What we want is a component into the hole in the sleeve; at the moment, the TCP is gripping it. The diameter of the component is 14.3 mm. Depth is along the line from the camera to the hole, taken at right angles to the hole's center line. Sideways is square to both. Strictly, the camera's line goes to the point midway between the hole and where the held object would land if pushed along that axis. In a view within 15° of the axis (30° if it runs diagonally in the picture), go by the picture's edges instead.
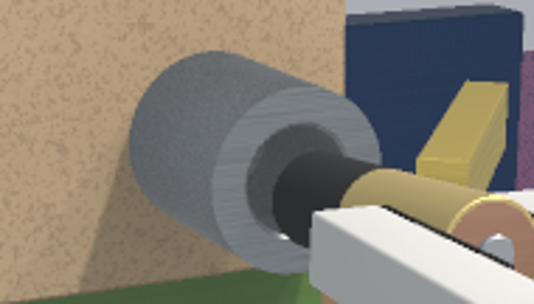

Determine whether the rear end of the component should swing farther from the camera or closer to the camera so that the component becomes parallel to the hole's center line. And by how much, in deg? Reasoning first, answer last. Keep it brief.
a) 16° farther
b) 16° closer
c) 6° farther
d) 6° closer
Tip at [315, 199]
50 mm back along its center line: [492, 254]
If it were straight, that would be at [508, 295]
The difference has a component of 30.5 px closer to the camera
At about 6.4 px/mm, that's 30.5 / 6.4 = 4.8 mm
Its rear end leans asin(4.8 / 50) = 6° that way, so its tip points farther from the camera
Final answer: c
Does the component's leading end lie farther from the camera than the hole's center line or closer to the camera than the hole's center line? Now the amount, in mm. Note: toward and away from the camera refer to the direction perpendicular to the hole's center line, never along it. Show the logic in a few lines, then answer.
Tip at [315, 199], hole at [298, 181]
Gap along the axis ≈ 4.9 mm
Pushed straight in, it lands at [299, 191]
Its miss has a component of 5.3 px farther from the camera
Scale that way ≈ 5.75 px/mm
Offset = 5.3 / 5.75 = 0.9 mm
Final answer: 0.9 mm farther
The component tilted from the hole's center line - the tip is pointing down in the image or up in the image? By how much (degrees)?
4° down
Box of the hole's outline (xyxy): [249, 126, 347, 235]
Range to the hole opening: 27.0 cm
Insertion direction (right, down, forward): [-0.49, -0.26, 0.83]
